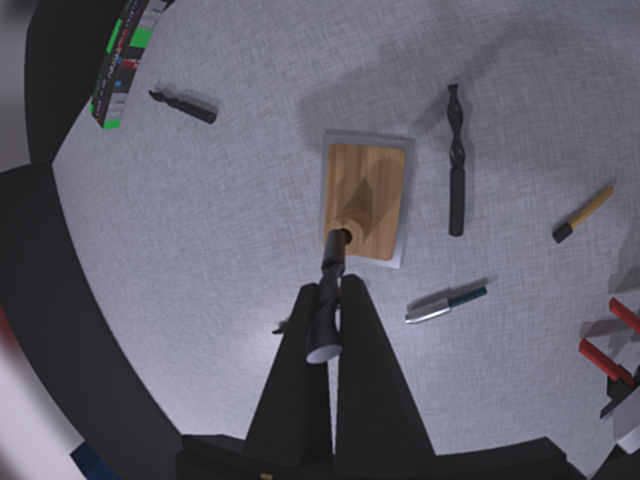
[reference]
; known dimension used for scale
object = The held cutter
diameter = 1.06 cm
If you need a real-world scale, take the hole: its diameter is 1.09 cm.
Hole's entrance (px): (343, 236)
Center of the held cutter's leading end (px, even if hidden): (336, 237)
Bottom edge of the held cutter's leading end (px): (336, 243)
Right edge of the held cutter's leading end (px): (343, 237)
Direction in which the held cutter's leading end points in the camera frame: [0.08, -0.32, 0.94]
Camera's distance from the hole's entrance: 17.3 cm
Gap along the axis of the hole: 10.9 mm
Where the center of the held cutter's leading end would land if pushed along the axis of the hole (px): (341, 231)
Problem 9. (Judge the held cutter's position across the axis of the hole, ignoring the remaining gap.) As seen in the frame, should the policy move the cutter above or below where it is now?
Below
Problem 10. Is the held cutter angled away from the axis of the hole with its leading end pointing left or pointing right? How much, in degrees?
Left, 16°
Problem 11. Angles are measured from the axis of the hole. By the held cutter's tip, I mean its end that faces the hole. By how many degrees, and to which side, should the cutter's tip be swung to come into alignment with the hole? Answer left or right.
16 degrees, right
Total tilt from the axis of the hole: 16°
